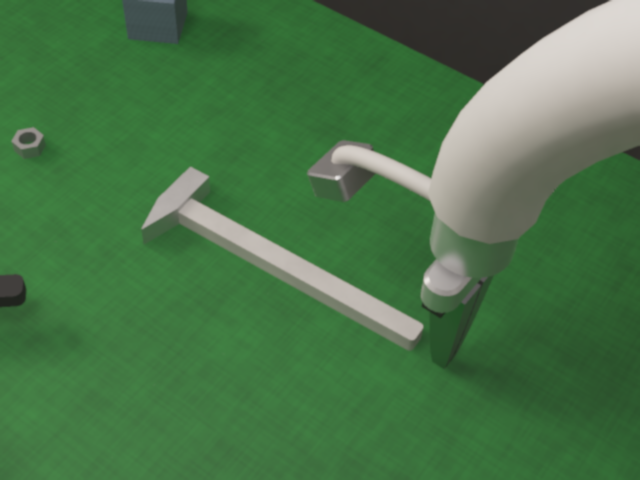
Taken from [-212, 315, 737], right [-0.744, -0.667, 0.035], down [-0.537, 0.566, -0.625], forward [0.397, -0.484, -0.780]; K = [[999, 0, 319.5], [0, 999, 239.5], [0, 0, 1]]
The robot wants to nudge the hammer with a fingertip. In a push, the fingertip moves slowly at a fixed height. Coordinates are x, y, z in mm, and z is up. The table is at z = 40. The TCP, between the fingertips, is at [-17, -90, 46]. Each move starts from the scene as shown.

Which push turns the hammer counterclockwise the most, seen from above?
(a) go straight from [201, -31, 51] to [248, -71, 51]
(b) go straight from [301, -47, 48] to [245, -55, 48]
(a)

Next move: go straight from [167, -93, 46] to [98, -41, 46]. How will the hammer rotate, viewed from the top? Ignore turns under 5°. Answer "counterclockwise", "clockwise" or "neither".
clockwise

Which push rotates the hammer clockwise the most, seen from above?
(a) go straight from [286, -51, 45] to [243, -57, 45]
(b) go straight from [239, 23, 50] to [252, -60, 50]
(b)

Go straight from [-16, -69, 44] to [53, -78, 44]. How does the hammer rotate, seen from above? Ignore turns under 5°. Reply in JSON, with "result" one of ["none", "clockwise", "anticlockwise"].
{"result": "none"}
